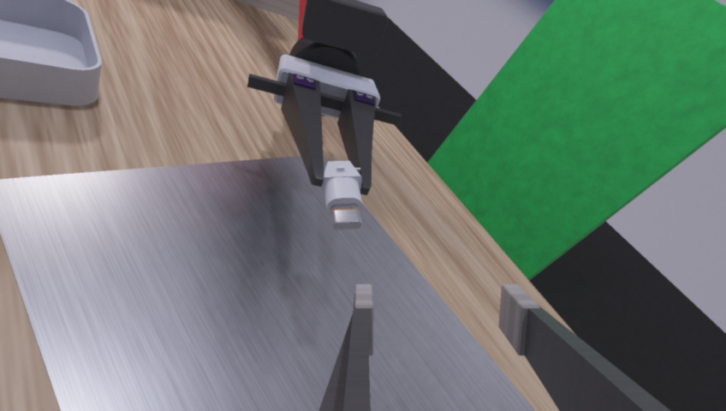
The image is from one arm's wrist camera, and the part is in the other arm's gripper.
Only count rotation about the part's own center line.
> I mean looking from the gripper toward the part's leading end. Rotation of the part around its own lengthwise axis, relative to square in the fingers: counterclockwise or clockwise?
Clockwise
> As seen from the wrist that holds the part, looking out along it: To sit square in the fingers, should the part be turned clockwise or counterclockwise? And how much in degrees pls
Counterclockwise, 16°
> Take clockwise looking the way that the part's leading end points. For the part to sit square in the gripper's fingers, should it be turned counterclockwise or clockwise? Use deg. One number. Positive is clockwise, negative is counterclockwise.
-16
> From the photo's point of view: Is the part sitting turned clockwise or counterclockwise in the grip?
Counterclockwise
